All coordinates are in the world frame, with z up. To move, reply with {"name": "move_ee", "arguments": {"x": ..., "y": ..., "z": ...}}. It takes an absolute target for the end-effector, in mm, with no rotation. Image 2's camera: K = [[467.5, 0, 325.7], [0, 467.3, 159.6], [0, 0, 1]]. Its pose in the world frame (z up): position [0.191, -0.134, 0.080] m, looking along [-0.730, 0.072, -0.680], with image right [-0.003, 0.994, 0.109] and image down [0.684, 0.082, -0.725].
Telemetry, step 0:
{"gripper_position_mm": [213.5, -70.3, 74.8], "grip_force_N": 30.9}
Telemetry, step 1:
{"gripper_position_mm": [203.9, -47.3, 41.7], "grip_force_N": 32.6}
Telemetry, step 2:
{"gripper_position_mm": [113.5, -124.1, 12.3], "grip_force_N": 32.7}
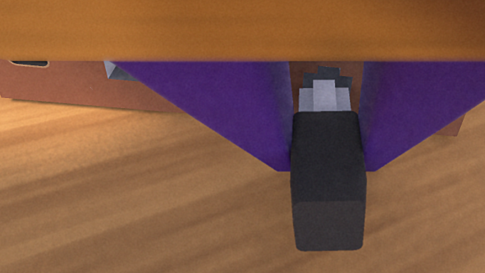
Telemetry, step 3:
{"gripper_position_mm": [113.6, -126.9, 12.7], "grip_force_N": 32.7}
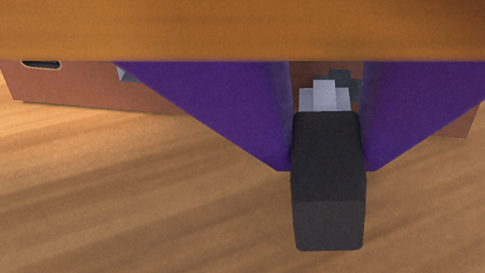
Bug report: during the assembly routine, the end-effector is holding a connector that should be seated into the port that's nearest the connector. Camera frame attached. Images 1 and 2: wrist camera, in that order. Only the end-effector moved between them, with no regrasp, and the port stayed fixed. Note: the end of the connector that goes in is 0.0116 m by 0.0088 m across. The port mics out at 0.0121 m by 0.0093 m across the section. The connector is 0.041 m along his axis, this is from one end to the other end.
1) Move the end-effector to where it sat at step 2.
{"name": "move_ee", "arguments": {"x": 113.5, "y": -124.1, "z": 12.3}}
